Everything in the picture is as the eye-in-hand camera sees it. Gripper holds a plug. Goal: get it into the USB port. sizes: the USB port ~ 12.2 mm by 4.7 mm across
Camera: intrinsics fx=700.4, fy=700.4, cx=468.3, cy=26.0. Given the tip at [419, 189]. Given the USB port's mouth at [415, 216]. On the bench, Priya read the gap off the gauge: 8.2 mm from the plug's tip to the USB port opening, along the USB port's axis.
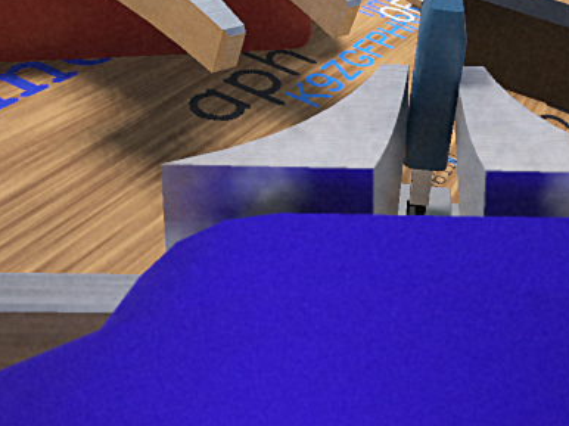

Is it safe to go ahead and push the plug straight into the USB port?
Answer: Yes. It's lined up and straight, so push it straight in.
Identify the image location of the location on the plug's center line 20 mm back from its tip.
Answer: [429, 117]
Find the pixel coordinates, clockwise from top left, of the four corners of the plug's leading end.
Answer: [410, 172], [429, 174], [428, 206], [408, 204]
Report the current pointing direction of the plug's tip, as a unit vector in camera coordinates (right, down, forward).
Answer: [-0.14, 0.90, 0.41]
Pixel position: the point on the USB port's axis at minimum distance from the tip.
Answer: [419, 189]
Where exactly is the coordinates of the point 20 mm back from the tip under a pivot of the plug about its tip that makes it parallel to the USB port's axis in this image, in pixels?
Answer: [429, 117]
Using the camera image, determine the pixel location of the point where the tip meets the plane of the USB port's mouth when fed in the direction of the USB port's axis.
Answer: [415, 216]
